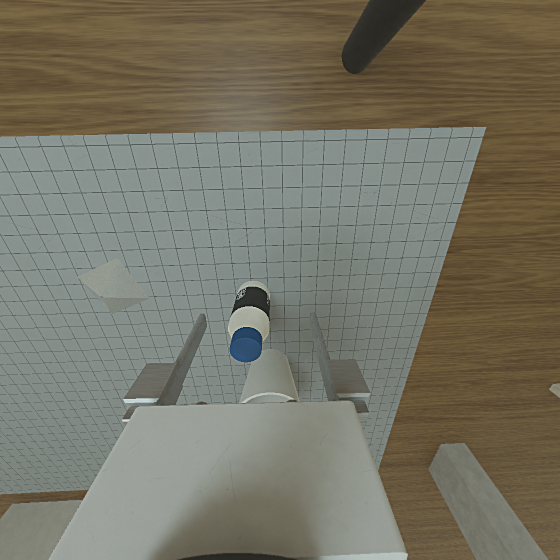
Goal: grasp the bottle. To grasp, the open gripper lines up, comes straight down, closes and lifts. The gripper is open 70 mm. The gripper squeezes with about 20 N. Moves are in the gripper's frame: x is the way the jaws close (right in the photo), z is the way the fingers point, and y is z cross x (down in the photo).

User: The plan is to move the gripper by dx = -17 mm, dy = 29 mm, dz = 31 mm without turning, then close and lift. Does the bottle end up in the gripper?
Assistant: No

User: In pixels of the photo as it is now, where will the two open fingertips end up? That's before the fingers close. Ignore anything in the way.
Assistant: (200, 326) and (282, 325)

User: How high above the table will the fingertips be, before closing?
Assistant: 89 mm

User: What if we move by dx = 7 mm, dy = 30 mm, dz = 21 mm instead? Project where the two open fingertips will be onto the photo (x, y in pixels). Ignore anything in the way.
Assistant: (226, 334) and (311, 333)

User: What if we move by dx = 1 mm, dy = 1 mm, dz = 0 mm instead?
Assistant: (208, 320) and (310, 319)
